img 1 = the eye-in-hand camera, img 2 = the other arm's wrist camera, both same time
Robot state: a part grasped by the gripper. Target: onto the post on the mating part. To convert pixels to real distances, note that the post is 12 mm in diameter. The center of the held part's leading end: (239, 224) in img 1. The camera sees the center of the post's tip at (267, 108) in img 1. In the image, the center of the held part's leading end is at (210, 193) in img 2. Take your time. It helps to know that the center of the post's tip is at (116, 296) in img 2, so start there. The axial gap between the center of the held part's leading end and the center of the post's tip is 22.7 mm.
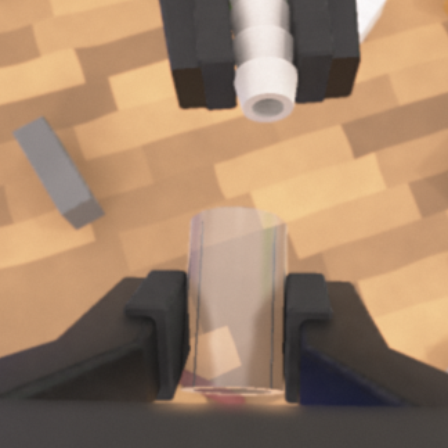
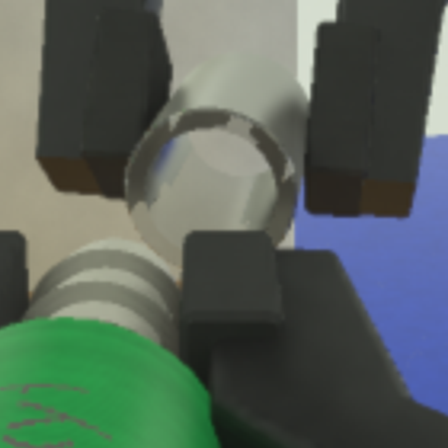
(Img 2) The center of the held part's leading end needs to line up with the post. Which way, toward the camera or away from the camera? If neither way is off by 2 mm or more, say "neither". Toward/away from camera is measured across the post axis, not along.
away
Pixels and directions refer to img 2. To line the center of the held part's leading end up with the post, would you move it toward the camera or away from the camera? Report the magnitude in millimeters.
away, 2.7 mm
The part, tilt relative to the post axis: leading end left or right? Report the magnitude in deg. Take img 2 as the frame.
left, 5.5 degrees
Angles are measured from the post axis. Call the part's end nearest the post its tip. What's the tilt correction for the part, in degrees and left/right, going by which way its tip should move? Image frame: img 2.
5.5° right
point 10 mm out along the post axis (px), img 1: (272, 158)
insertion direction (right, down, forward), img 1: [-0.08, -0.97, 0.23]
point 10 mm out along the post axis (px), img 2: (127, 253)
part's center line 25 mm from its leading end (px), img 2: (238, 129)
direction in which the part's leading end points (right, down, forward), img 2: [-0.14, 0.33, -0.93]
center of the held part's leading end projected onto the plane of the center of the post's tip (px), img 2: (201, 278)
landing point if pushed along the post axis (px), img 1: (231, 105)
